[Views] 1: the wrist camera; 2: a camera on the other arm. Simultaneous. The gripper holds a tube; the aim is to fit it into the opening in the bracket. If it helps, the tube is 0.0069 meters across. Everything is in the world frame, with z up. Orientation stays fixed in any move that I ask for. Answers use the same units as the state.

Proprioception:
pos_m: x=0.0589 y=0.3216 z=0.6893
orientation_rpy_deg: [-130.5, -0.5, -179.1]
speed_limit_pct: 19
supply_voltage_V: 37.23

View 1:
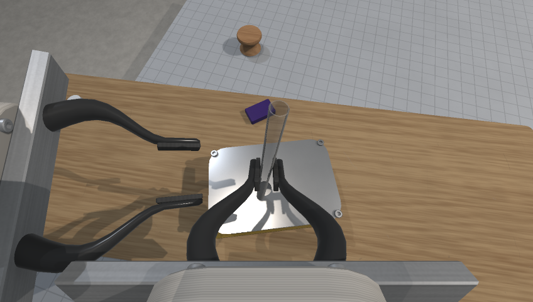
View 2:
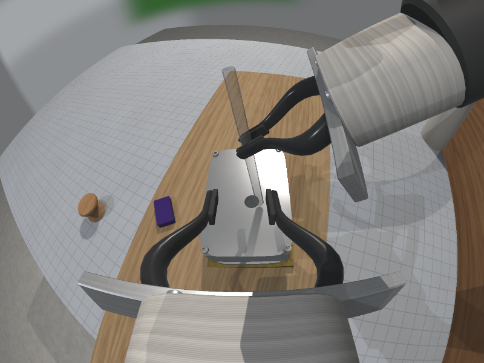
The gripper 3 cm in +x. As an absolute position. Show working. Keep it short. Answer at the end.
Now at x=0.0589 y=0.3216 z=0.6893
Move by x=0.0300 y=0.0000 z=0.0000
x: 0.0589 + 0.0300 = 0.0889
y: 0.3216 + 0.0000 = 0.3216
z: 0.6893 + 0.0000 = 0.6893
So: x=0.0889 y=0.3216 z=0.6893
